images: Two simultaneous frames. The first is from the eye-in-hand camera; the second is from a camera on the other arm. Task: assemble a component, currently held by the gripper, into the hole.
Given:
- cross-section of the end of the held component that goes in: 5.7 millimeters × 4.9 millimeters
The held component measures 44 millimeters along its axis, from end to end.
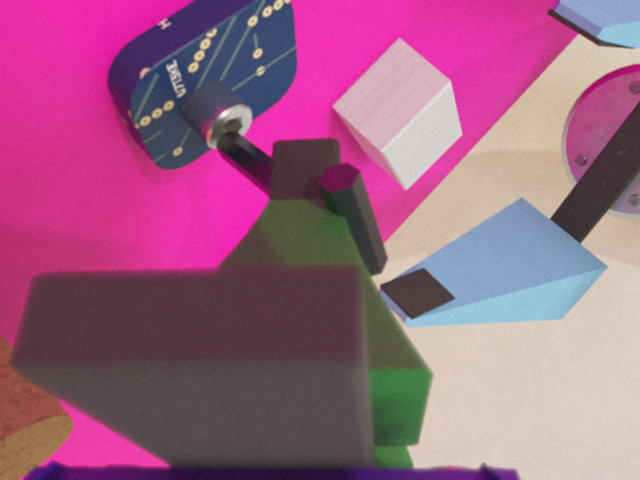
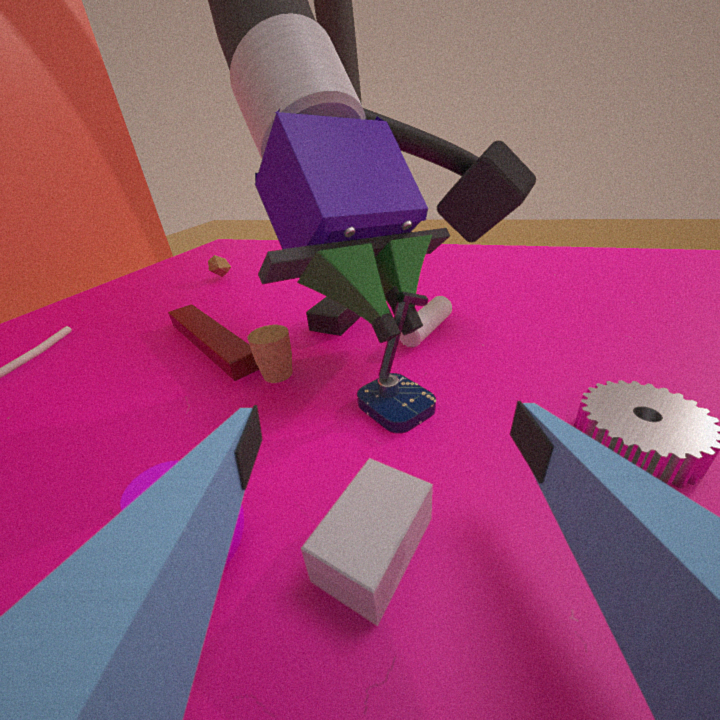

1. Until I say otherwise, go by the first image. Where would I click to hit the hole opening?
x=231, y=129
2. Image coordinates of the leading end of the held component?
x=228, y=143
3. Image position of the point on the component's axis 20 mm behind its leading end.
x=285, y=188
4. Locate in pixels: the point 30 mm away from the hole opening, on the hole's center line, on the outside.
x=338, y=240
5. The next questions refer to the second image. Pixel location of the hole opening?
x=388, y=379
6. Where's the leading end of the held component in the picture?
x=383, y=377
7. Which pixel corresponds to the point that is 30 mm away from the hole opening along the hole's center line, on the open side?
x=385, y=326
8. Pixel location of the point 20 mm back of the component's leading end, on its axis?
x=393, y=340
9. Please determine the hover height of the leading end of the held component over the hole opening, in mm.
1.1
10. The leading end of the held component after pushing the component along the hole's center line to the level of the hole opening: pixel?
x=383, y=379
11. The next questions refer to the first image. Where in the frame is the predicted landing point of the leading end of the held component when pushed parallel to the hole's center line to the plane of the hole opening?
x=224, y=139
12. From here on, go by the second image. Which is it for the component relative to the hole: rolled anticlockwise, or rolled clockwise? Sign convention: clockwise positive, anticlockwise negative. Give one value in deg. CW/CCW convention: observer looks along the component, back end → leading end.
0
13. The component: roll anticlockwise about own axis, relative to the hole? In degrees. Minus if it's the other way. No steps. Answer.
0
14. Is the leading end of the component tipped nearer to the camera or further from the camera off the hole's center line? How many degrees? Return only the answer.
17° nearer
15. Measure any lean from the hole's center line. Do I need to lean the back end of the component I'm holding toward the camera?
Yes.
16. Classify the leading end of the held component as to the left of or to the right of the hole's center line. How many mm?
2.5 mm left
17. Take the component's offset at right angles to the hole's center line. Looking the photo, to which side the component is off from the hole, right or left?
Left
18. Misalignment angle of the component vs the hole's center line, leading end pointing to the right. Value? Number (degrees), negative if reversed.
-18
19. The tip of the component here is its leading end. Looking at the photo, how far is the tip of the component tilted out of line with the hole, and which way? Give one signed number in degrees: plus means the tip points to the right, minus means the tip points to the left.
-18°
